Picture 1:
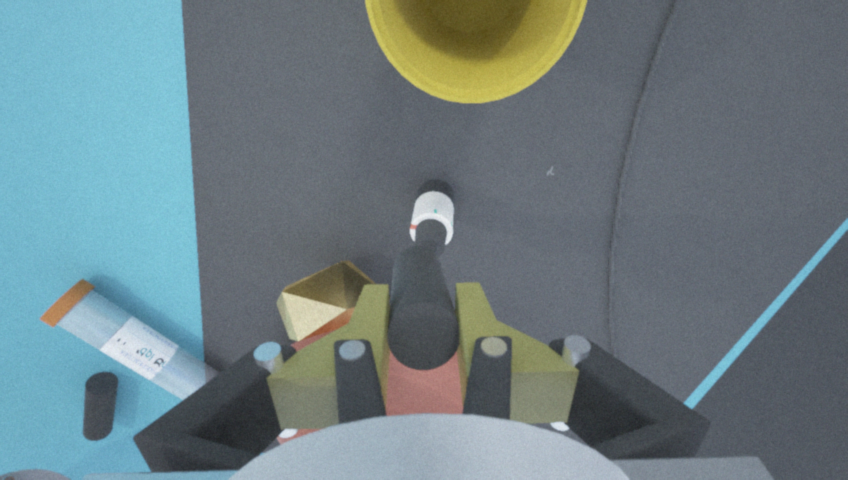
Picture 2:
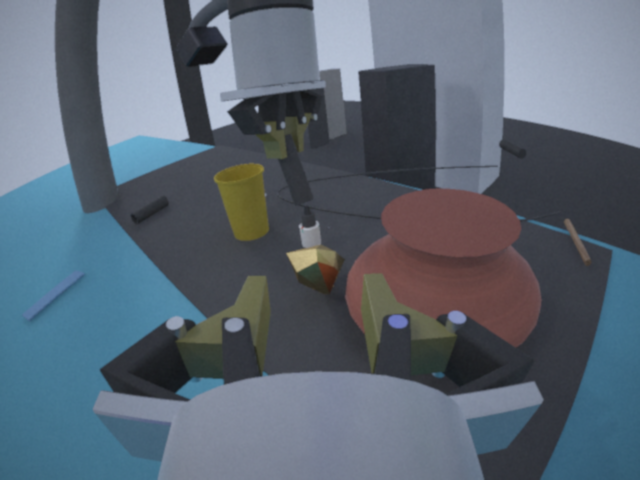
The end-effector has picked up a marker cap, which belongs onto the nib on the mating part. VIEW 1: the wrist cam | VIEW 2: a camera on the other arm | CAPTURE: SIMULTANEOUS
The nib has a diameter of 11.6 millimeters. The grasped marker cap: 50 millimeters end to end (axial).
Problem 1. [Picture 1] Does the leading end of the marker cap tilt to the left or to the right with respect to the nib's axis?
left
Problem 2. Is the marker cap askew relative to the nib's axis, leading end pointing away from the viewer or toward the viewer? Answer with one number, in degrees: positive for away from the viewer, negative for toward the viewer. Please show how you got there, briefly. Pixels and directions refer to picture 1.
If it were straight, the marker cap would be seen about 37° from end-on
It's seen about 16° from end-on
Its rear end leans 37 - 16 = 21° toward the viewer, so its leading end points away from the viewer
So: 21
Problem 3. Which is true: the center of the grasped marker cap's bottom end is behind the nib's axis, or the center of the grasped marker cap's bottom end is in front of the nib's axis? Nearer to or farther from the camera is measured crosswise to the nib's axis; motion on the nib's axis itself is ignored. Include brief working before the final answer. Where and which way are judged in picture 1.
Picture 1: leading end at [417, 269], nib at [428, 257]
Picture 2: leading end at [304, 201], nib at [306, 206]
Let g be the gap along the axis, d the offset away from picture 1's camera, and s the offset to the right in picture 1
s ≈ -2.9 mm
In picture 1 it looks 4.2 mm out along the axis: 0.58 g + 0.81 d + 0.01 s = 4.2
In picture 2 it looks 3.8 mm out along the axis: 0.91 g - 0.29 d + 0.3 s = 3.8
Solving: g = 5.5 mm, d = 1.3 mm
So: behind
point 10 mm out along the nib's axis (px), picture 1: [425, 275]
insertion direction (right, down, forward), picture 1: [0.07, -0.54, 0.84]
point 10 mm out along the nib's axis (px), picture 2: [304, 194]
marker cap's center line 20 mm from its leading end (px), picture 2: [295, 176]
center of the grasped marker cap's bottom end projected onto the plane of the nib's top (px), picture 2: [305, 208]
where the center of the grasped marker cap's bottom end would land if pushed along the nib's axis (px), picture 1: [418, 259]
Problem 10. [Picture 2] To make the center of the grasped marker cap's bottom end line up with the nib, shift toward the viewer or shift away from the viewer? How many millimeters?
away, 3.0 mm
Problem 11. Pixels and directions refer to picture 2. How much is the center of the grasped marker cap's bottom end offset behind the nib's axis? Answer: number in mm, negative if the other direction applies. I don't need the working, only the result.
-3.0
